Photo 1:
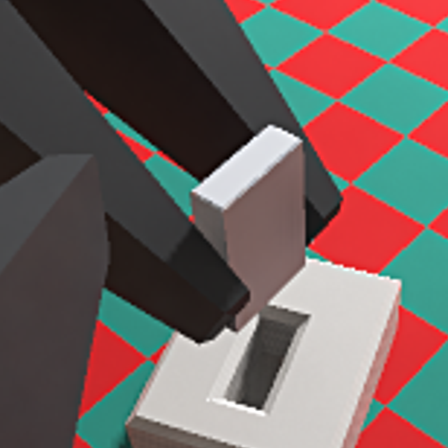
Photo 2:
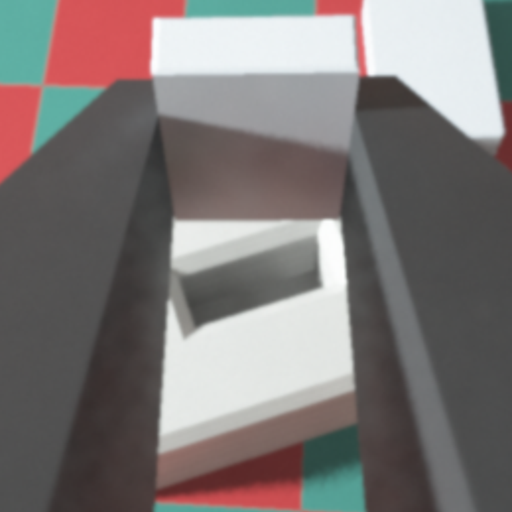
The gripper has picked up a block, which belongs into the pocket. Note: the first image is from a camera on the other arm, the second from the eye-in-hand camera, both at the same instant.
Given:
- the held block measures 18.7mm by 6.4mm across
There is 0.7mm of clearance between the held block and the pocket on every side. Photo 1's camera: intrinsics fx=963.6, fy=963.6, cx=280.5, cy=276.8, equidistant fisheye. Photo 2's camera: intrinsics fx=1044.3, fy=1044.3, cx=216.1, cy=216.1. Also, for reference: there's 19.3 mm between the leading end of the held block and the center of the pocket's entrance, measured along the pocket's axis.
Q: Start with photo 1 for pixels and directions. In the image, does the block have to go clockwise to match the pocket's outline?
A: No.
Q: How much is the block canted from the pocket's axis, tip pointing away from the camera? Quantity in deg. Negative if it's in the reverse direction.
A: 0
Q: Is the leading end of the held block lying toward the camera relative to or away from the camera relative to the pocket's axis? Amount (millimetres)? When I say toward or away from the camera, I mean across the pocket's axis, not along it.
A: 0 mm
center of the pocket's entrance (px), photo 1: (260, 356)
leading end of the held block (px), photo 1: (257, 291)
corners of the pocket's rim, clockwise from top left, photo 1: (259, 310), (298, 320), (261, 405), (221, 393)
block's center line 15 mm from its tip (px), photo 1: (252, 231)
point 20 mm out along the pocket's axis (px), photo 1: (254, 287)
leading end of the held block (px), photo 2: (256, 198)
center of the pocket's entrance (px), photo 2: (257, 273)
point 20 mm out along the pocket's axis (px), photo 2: (257, 200)
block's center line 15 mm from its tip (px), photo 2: (256, 128)
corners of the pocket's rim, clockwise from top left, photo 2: (176, 270), (319, 226), (340, 276), (194, 322)
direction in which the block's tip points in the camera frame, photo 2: [0.04, 0.47, 0.88]
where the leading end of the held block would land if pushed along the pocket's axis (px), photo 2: (257, 269)
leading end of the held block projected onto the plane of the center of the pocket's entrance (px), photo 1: (263, 357)
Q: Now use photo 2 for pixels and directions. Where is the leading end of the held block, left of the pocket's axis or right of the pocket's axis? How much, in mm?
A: 0 mm
